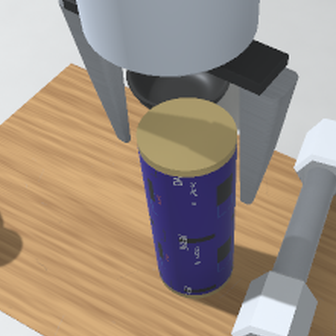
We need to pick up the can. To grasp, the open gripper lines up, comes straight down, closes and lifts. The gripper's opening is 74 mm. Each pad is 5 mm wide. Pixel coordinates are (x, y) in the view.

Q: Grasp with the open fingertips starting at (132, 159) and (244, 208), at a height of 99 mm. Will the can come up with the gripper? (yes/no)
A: yes
